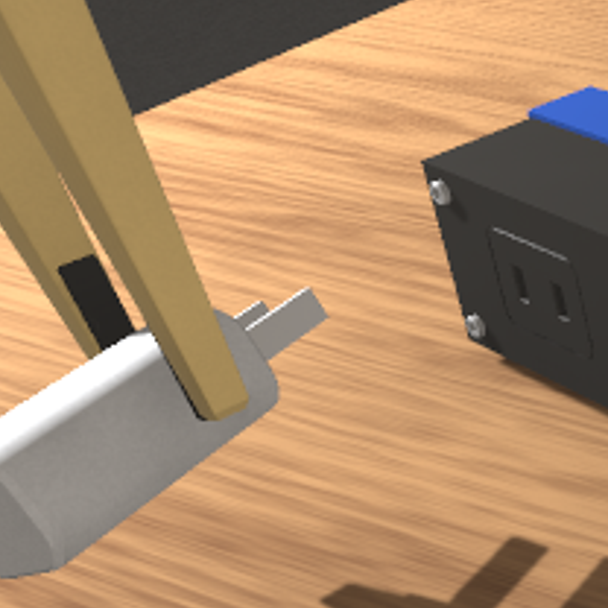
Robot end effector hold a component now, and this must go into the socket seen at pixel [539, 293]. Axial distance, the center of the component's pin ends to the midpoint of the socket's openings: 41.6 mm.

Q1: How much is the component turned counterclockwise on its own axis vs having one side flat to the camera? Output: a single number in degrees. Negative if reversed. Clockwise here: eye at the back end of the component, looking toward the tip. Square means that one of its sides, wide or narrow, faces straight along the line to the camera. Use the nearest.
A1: -13

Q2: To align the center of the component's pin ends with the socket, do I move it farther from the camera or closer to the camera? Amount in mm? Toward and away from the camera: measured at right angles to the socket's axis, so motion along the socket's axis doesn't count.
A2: 5.1 mm closer

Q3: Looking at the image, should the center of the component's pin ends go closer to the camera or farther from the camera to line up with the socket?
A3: closer

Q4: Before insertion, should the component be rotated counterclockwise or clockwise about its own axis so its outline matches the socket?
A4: clockwise

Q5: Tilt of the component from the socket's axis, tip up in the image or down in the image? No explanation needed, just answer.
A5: up

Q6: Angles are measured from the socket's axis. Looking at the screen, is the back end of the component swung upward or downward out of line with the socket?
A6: downward

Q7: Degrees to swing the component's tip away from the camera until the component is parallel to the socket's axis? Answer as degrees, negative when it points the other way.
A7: -18
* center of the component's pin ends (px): (294, 308)
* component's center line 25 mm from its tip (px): (190, 380)
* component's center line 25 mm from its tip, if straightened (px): (156, 368)
